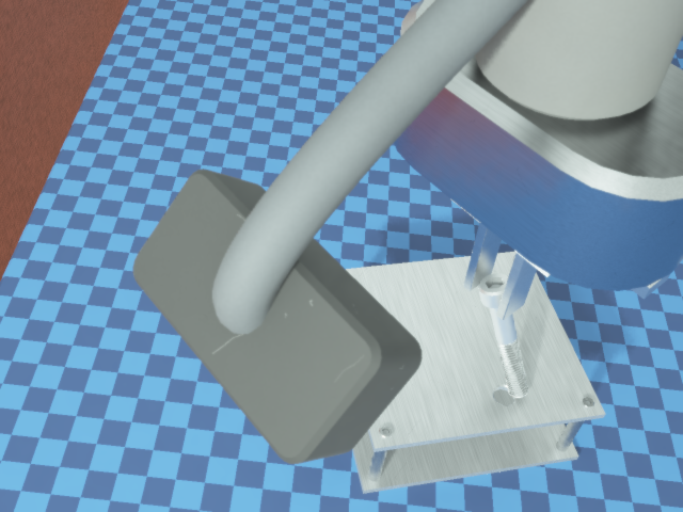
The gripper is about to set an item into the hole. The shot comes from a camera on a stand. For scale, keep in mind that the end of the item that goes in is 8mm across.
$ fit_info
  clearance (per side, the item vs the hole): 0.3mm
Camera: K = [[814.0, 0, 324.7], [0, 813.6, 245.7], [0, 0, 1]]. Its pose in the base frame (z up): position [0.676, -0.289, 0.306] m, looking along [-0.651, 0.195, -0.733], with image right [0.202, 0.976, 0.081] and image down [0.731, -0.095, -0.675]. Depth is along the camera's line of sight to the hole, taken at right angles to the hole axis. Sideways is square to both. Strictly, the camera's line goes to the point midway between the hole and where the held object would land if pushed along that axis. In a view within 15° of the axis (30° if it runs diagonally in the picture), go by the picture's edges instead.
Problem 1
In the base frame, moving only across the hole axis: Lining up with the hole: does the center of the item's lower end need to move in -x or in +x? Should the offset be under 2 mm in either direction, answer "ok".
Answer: ok
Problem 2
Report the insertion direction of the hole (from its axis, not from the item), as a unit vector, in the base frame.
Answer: [0.00, 0.00, -1.00]
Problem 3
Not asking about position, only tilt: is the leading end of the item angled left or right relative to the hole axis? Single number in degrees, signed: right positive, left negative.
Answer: +25
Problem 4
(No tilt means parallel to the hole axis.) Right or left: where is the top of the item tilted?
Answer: left
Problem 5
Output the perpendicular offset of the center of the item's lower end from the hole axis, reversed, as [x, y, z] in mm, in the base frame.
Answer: [-0.1, -5.4, 0.0]
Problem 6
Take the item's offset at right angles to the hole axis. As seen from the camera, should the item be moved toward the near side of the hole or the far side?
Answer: near
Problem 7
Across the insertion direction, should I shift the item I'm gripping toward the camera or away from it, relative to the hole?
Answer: I should shift it toward the camera.
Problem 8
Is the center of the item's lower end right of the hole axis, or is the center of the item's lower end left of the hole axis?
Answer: Right
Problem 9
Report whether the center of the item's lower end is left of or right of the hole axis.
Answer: Right
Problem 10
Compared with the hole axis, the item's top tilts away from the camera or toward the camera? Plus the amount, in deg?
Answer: Away, 2°
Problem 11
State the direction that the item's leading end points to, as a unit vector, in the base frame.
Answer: [0.29, 0.30, -0.91]
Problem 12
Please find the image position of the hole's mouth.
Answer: (504, 395)
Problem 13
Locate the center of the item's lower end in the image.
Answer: (518, 391)
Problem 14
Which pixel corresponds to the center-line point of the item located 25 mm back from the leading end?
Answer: (508, 344)
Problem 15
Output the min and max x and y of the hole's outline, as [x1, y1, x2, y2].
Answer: [493, 385, 515, 404]
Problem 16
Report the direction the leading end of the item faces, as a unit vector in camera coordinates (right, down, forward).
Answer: [0.28, 0.80, 0.54]
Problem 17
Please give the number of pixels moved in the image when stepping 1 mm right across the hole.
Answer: 2.6
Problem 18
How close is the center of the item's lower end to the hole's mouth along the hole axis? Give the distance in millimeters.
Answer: 1.7 mm
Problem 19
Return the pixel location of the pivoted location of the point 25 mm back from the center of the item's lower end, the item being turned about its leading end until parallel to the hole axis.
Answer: (535, 354)
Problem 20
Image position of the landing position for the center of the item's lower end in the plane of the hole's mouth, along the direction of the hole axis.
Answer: (517, 393)
